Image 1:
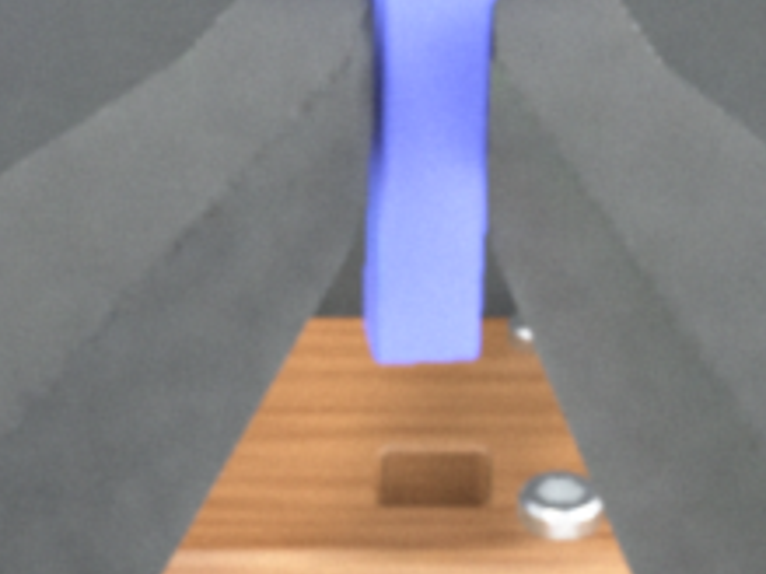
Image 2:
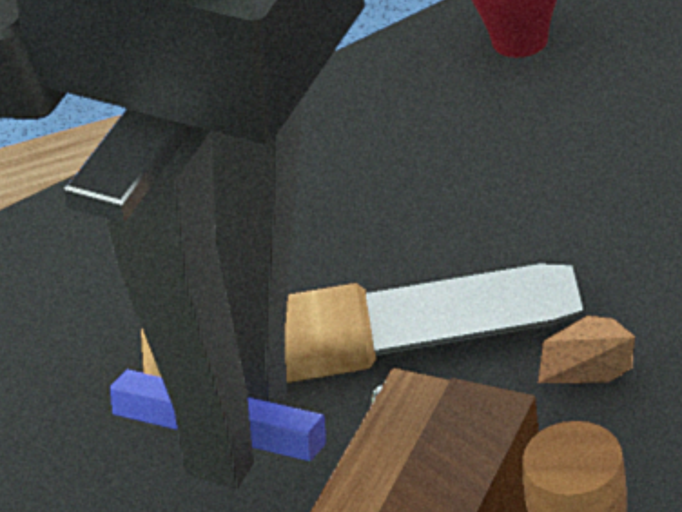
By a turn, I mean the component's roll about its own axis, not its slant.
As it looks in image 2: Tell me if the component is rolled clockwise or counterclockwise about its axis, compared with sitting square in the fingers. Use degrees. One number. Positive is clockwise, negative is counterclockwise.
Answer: 11

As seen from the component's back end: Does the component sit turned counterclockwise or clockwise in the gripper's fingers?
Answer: counterclockwise

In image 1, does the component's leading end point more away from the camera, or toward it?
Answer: away

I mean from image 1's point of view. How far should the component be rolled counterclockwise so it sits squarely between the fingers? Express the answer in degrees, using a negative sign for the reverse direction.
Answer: -11
